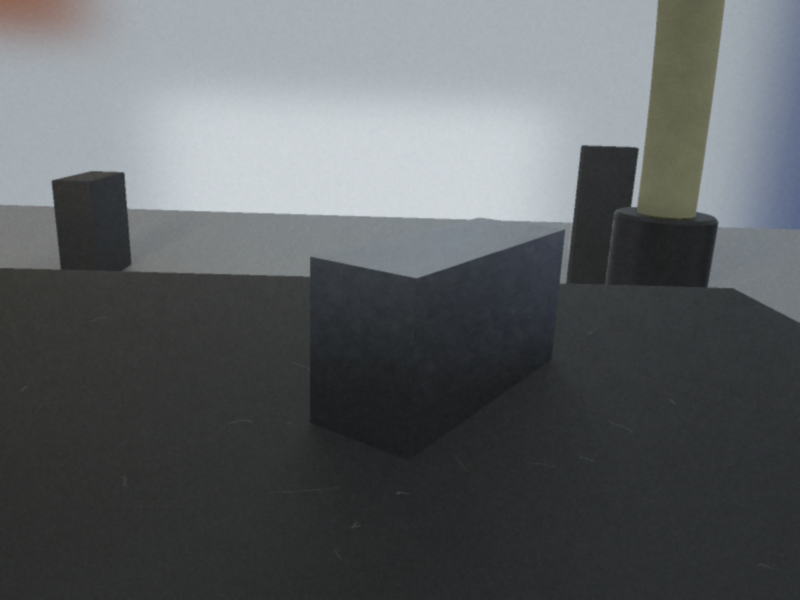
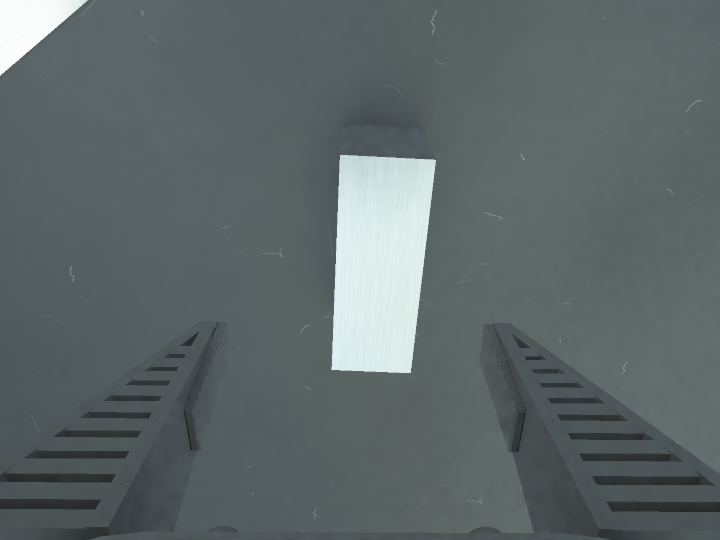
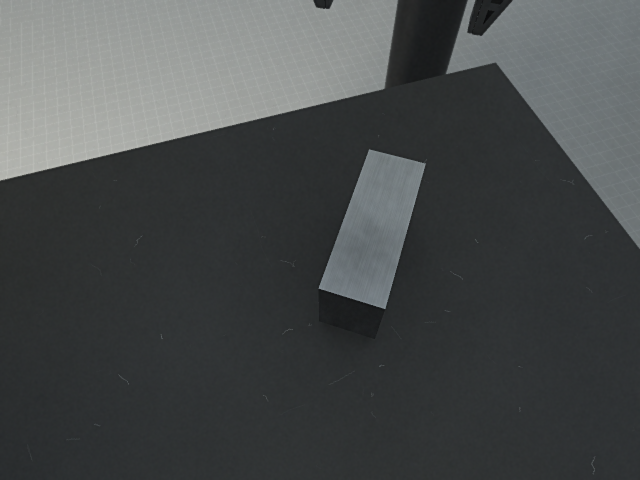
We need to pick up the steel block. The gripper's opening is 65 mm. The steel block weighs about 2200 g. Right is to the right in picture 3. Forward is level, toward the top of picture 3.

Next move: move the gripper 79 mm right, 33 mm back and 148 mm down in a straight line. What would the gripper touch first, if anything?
The steel block
